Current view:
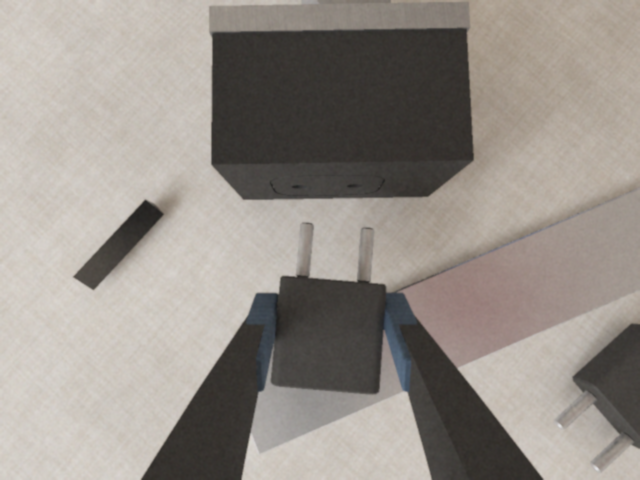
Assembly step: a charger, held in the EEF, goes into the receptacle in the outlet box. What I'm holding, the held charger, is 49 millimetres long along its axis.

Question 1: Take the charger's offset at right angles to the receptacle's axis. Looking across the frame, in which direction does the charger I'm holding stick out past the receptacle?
To the right.
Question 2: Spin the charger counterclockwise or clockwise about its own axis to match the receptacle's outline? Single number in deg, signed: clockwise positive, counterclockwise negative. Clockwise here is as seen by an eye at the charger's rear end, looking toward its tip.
0.0
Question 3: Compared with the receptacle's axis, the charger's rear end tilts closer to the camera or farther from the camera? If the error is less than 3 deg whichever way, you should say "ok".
ok
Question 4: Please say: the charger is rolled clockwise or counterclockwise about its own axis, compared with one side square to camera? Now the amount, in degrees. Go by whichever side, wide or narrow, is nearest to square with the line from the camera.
clockwise, 1.7 deg
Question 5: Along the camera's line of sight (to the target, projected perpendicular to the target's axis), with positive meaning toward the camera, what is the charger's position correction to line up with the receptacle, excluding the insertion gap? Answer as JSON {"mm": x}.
{"mm": -11.0}
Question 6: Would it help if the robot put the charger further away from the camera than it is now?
Yes
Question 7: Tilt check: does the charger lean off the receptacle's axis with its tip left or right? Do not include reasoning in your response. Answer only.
right
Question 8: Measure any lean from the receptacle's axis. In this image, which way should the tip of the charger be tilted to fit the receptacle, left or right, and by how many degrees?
Left, 5.8 degrees
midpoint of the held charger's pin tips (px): (337, 225)
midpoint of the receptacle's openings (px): (327, 186)
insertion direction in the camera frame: [-0.02, -0.99, 0.10]
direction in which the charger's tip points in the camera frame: [0.08, -0.99, 0.10]
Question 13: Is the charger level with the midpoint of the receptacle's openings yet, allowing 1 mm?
no
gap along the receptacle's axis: 15.2 mm
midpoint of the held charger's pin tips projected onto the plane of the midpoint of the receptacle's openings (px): (336, 178)
